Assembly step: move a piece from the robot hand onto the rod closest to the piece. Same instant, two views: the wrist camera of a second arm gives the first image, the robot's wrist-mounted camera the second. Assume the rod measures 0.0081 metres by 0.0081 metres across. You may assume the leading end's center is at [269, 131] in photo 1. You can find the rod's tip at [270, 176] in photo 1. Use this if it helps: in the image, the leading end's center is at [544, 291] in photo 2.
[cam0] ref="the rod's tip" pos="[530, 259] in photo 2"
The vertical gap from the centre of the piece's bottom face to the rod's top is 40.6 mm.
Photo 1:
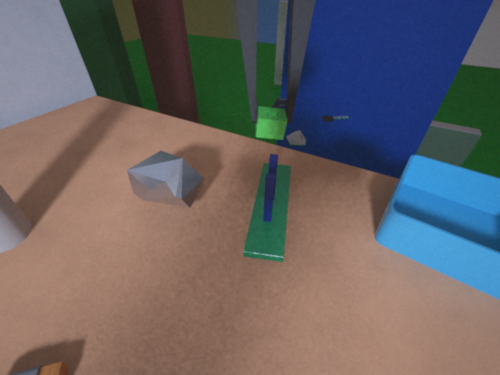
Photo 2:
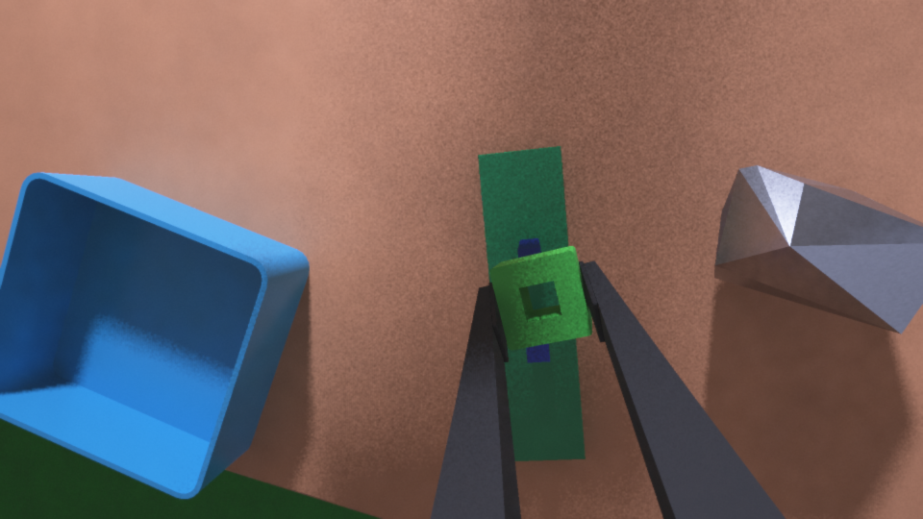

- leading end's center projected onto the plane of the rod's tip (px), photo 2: [541, 273]
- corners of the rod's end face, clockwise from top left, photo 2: [517, 249], [540, 247], [542, 270], [519, 272]
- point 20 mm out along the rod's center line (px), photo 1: [271, 157]
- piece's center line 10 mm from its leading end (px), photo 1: [271, 120]
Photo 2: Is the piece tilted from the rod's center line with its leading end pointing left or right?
right
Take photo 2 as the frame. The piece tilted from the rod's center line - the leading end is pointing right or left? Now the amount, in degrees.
6° right
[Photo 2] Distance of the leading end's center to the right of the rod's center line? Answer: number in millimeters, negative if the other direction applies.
4.1
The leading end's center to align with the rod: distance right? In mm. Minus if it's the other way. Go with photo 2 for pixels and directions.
-4.1
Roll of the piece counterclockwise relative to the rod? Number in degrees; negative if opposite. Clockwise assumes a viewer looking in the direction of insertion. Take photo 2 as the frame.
9
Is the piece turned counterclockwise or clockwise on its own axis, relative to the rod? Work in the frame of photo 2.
counterclockwise
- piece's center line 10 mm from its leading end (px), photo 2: [542, 297]
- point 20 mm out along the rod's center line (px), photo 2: [530, 266]
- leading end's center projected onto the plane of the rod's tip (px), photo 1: [266, 172]
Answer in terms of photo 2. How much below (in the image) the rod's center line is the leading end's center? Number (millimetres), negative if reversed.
4.7
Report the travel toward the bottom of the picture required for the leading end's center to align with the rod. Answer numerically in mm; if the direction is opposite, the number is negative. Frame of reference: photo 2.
-4.7
